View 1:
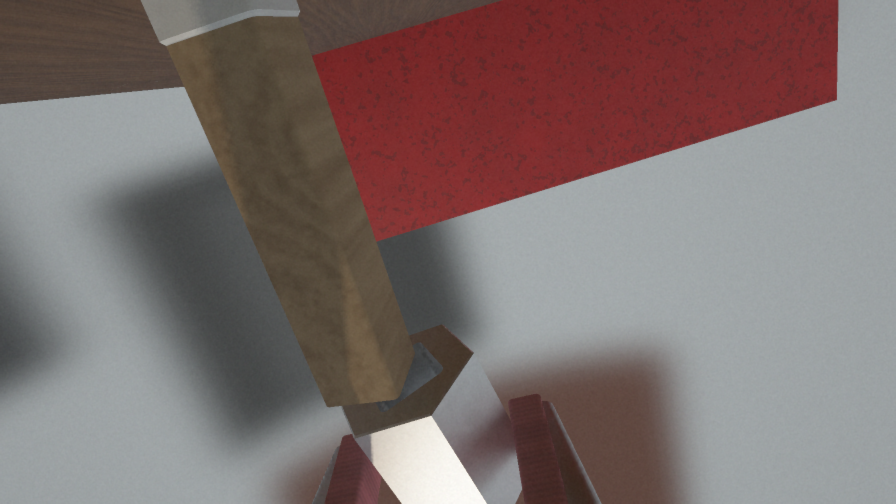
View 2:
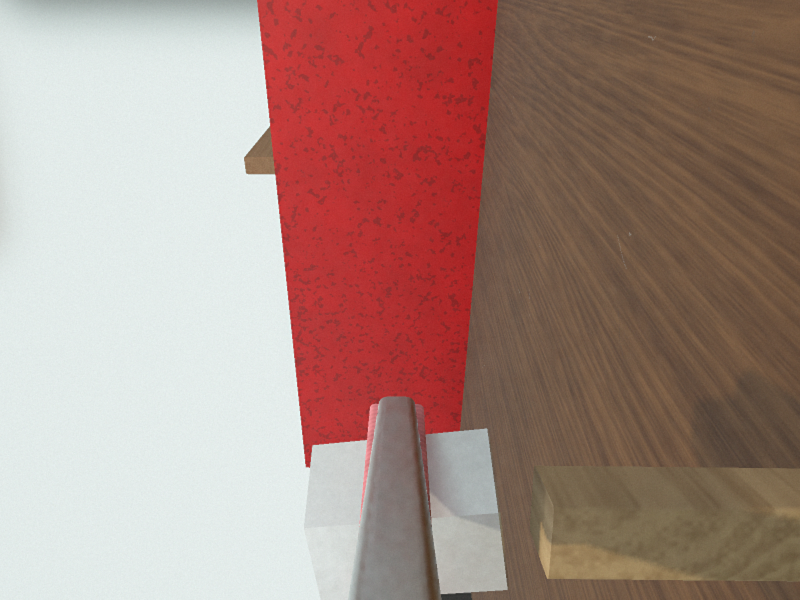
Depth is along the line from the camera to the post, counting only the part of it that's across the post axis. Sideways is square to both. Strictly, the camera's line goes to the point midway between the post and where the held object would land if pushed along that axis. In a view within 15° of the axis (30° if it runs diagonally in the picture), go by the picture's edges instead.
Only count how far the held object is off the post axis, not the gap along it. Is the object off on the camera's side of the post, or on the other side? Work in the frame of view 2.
the other side
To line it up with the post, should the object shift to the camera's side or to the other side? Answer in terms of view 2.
the camera's side
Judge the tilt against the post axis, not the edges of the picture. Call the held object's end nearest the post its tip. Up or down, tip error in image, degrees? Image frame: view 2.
Up 5°
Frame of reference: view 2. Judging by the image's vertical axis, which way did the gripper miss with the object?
Up
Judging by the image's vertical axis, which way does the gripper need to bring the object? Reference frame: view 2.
Down
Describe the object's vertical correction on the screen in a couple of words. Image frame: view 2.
Move it down
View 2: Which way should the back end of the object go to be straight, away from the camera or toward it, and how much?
Toward the camera, 9 degrees.
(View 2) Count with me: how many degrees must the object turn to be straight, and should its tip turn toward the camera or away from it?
9 degrees, away from the camera.
